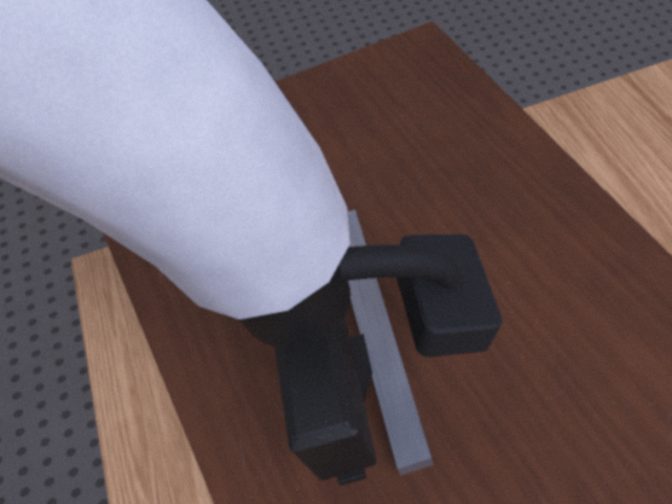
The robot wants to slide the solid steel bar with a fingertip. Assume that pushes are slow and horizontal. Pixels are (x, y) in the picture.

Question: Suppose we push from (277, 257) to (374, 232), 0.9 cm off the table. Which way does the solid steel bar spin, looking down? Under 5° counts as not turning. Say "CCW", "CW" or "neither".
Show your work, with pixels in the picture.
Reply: In the picture, it goes mostly right.
The center of mass is at (375, 328).
The push's line passes above the center of mass.
Pushing right, above the center of mass, turns it clockwise.
Answer: CW
